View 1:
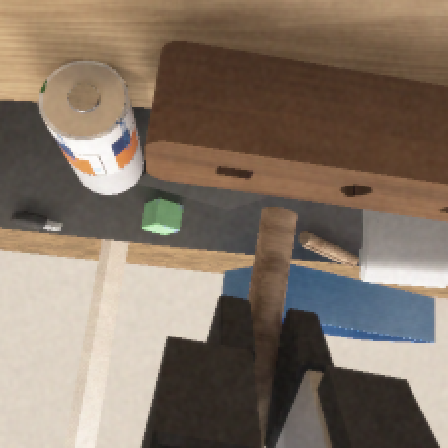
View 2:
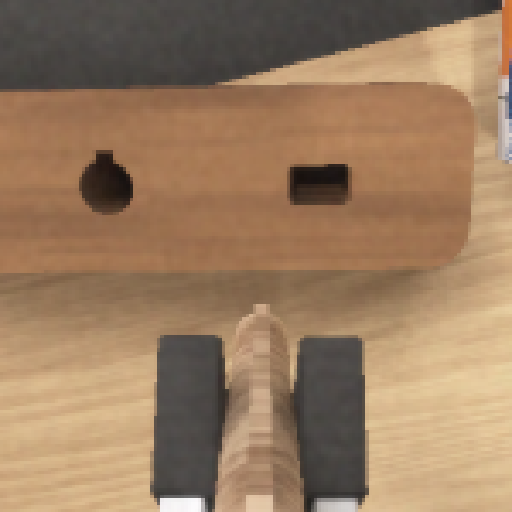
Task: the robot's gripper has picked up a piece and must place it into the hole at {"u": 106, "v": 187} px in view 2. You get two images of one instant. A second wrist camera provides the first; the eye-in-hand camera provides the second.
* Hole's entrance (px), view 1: [356, 190]
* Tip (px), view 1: [279, 213]
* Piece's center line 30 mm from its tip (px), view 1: [259, 344]
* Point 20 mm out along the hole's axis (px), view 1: [353, 258]
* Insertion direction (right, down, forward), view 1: [0.12, -0.96, 0.26]
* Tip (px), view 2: [261, 338]
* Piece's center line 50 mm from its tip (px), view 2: [259, 474]
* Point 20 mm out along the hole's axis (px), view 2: [74, 205]
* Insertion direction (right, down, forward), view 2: [0.05, -0.37, 0.93]
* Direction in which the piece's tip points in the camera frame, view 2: [-0.01, -0.36, 0.93]
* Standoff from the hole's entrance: 17 mm
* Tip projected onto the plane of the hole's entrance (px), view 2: [266, 310]
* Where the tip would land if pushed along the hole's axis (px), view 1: [284, 147]
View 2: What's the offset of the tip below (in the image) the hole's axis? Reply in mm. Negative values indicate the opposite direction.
21
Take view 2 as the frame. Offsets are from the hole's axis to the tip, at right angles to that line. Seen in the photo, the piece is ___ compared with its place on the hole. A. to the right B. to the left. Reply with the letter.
A
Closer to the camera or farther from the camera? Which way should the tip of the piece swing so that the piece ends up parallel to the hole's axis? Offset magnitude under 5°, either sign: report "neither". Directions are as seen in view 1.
neither
